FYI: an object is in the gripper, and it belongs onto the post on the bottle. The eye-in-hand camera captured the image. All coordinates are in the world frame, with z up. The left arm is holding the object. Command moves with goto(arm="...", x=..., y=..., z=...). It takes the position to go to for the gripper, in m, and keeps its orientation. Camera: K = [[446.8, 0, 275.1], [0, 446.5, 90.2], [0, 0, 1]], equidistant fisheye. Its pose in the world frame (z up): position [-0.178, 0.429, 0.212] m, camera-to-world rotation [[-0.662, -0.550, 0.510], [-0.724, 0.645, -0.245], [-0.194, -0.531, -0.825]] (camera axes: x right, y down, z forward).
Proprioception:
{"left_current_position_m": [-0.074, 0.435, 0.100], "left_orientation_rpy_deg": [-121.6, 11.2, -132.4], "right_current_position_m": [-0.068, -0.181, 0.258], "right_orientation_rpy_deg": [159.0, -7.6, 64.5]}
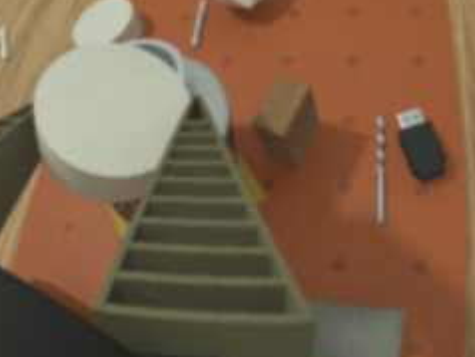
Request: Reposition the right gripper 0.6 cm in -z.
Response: goto(arm="right", x=-0.068, y=-0.181, z=0.252)

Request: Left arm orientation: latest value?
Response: [-121.6, 11.2, -132.4]

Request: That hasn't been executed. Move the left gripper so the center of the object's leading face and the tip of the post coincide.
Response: goto(arm="left", x=-0.048, y=0.415, z=0.088)
